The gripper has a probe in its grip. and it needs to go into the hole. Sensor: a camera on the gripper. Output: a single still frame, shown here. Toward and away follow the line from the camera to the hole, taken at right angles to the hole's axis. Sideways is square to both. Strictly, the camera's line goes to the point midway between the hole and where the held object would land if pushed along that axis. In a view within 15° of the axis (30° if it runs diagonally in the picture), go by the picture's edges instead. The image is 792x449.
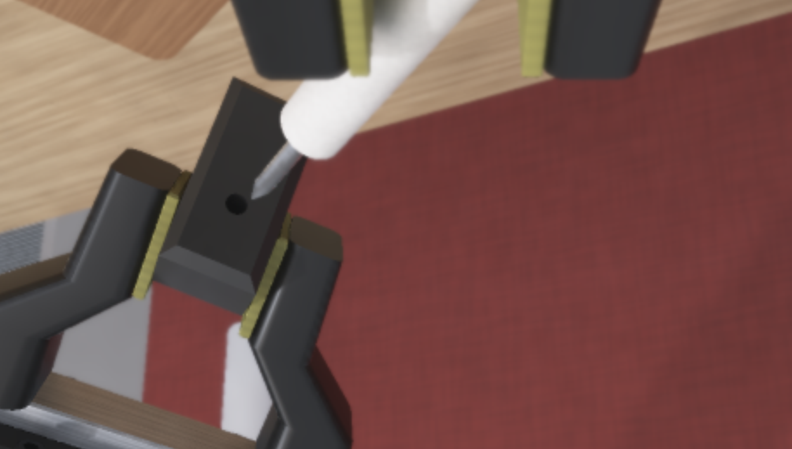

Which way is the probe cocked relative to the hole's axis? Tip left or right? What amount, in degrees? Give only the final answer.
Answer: 8 degrees left
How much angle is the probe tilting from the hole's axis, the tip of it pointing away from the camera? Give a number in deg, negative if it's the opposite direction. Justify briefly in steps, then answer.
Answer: If it were straight, the probe would be seen about 23° from end-on
It's seen about 36° from end-on
Its back end leans 36 - 23 = 13° away from the camera, so its tip points toward the camera
So: -13
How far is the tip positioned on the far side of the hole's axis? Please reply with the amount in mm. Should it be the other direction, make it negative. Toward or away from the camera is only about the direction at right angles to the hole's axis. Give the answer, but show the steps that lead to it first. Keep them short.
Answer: Tip at [252, 198], hole at [236, 204]
Gap along the axis ≈ 17.5 mm
Pushed straight in, it lands at [233, 237]
Its miss has a component of 31.6 px toward the camera
Scale that way ≈ 5.95 px/mm
Offset = 31.6 / 5.95 = 5.3 mm
So: -5.3
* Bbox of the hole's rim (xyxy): [225, 193, 247, 214]
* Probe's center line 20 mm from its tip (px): [315, 124]
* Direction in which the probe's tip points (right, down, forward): [-0.54, 0.29, 0.79]
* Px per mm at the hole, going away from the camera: 5.9
